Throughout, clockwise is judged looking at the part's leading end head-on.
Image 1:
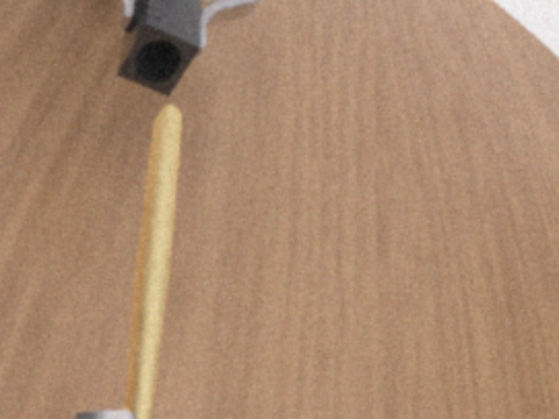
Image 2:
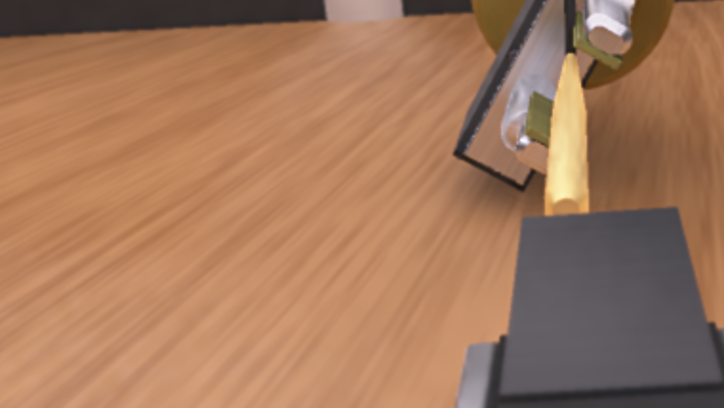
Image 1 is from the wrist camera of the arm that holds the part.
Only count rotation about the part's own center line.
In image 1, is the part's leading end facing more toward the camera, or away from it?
Away

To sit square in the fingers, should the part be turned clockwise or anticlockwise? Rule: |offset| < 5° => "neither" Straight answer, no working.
Clockwise

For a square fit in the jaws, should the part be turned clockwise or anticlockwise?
Clockwise
